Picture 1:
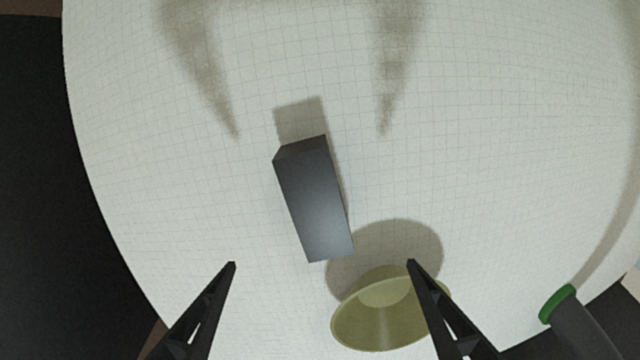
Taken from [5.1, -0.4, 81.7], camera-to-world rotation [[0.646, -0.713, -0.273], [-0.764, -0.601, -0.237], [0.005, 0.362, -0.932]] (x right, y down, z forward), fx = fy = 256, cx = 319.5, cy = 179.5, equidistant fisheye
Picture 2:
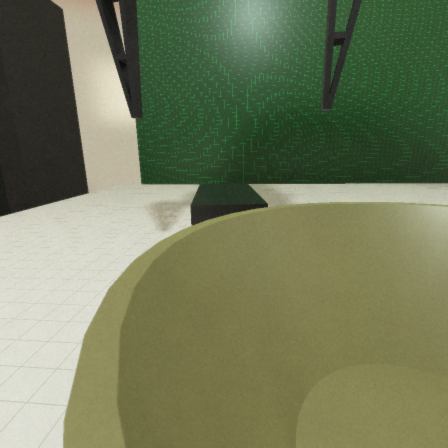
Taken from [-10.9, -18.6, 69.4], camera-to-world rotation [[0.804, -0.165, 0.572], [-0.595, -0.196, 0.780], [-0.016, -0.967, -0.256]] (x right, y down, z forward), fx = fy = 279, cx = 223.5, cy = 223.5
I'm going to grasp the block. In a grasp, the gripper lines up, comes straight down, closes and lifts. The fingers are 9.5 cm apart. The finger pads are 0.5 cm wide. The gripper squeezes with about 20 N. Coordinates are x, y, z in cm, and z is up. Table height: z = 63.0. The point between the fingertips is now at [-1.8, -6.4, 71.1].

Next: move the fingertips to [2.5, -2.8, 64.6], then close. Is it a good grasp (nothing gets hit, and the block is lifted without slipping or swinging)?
No

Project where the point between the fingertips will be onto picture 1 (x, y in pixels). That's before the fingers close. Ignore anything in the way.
[320, 137]

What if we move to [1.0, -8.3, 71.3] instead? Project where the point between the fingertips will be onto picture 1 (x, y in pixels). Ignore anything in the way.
[382, 253]

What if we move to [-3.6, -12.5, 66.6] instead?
[364, 279]
